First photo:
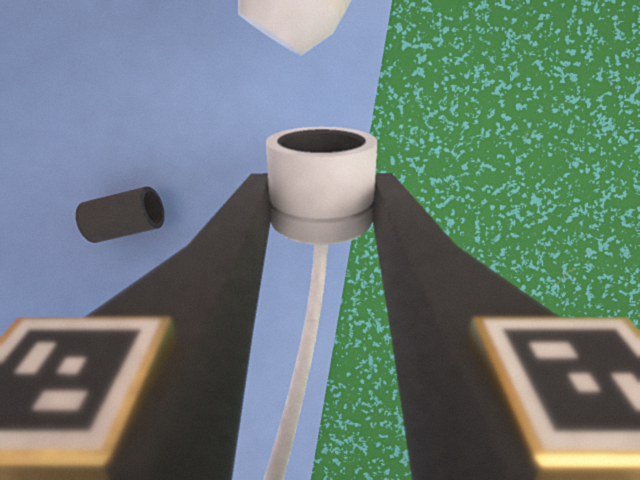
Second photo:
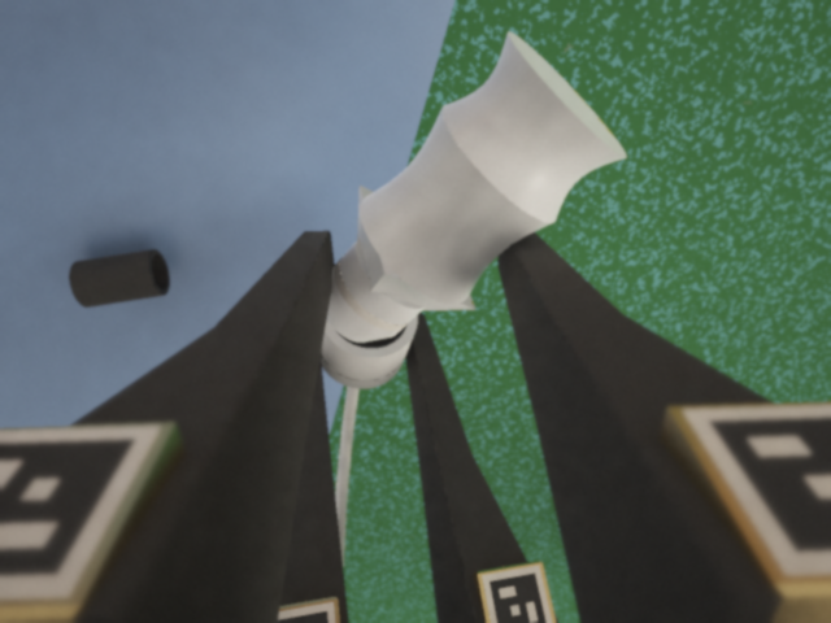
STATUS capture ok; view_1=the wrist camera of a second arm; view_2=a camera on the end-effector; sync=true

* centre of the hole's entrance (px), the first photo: (321, 140)
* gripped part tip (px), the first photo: (270, 34)
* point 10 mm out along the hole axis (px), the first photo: (321, 100)
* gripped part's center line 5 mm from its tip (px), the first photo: (282, 11)
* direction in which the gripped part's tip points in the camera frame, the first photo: [-0.52, 0.82, 0.26]
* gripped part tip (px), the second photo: (348, 317)
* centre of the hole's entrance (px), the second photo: (369, 313)
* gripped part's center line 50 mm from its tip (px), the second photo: (498, 166)
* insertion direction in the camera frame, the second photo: [-0.20, 0.50, 0.84]
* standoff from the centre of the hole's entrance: 25.4 mm
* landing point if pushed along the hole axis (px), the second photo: (339, 362)
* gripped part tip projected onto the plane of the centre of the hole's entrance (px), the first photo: (276, 157)
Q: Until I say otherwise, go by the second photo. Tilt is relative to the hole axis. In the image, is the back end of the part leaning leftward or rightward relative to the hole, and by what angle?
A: Rightward, 26°
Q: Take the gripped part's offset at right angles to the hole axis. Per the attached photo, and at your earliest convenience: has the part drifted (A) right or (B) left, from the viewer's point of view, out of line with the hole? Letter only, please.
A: B
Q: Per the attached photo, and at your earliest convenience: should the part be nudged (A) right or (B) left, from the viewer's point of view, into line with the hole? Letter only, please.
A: A
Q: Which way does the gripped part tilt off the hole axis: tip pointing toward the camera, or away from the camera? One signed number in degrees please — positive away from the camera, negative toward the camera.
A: -20
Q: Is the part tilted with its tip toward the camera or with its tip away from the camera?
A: It's tilted 20° with its tip toward the camera.
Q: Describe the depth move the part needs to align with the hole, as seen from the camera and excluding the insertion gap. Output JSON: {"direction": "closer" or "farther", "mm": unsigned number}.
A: {"direction": "farther", "mm": 17.5}
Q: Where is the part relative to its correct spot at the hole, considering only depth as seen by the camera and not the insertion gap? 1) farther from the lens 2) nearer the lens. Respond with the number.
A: 2
